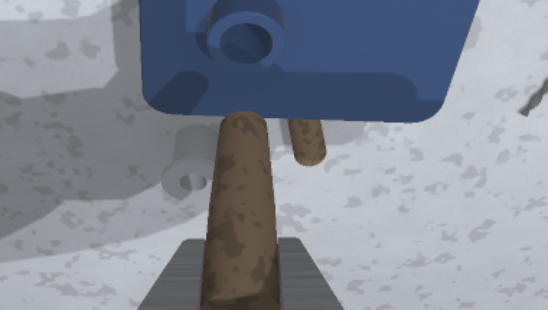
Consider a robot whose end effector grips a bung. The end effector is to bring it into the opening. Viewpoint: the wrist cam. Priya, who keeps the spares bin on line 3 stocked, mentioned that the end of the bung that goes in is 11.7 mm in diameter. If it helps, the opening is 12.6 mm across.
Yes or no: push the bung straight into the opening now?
Yes. It's lined up and straight, so push it straight in.
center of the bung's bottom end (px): (243, 127)
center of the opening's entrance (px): (246, 43)
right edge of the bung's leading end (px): (267, 127)
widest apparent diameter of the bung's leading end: 47 px
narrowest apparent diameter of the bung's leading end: 32 px
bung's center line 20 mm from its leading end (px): (242, 214)
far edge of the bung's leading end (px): (243, 142)
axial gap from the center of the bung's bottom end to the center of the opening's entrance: 25 mm
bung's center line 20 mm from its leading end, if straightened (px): (241, 214)
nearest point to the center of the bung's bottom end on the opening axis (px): (244, 126)
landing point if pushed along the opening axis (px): (245, 44)
